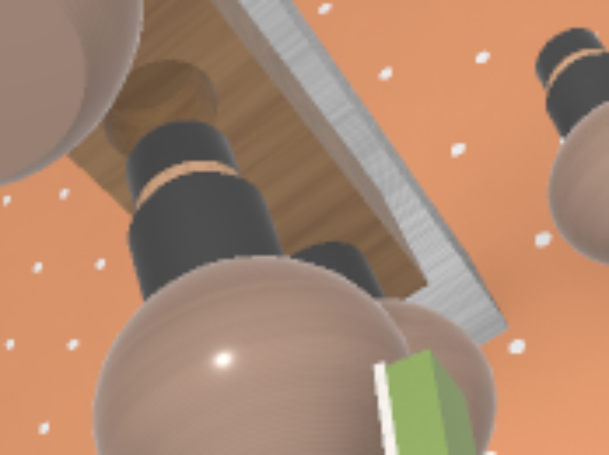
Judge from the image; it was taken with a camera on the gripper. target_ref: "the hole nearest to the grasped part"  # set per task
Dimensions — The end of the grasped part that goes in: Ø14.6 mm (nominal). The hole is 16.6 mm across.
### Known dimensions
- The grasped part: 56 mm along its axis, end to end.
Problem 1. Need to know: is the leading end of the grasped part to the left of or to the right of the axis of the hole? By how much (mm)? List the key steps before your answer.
Leading end at [177, 161], hole at [160, 113]
Gap along the axis ≈ 11.0 mm
Pushed straight in, it lands at [159, 112]
Its miss has a component of 0.8 px left
Scale that way ≈ 7.2 px/mm
Offset = 0.8 / 7.2 = 0.1 mm
=> left, 0.1 mm

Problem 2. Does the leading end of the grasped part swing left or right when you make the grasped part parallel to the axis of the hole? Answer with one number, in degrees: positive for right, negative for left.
-3

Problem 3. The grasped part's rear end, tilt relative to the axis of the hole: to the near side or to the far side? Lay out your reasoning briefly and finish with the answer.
Leading end at [177, 161]
30 mm back along its center line: [230, 333]
If it were straight, that would be at [237, 320]
The difference has a component of 9.5 px to the far side
At about 5.49 px/mm, that's 9.5 / 5.49 = 1.7 mm
Its rear end leans asin(1.7 / 30) = 3° that way, so its leading end points to the near side
=> far side
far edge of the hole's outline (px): [177, 157]
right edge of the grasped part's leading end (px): [226, 143]
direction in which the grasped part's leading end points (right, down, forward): [-0.21, -0.84, 0.51]
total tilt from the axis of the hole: 4 deg
